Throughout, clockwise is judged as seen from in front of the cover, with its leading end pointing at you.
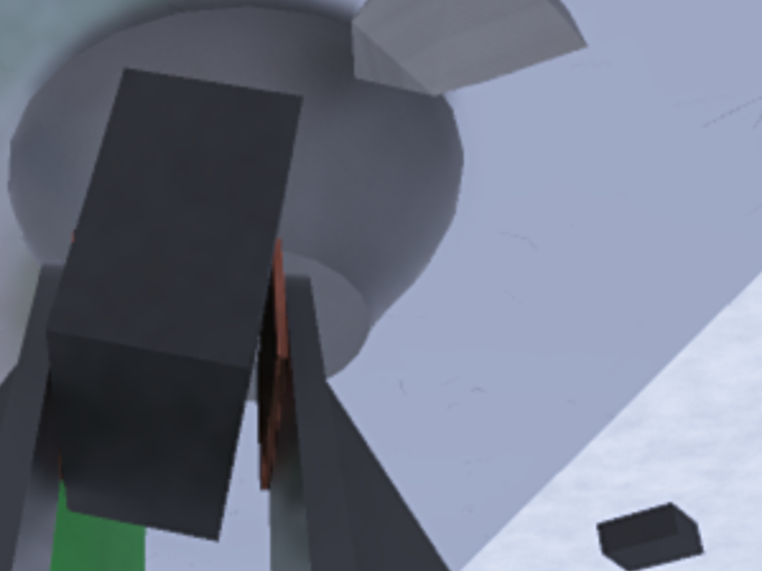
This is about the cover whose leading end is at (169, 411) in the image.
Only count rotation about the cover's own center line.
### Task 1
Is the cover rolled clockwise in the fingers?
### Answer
No
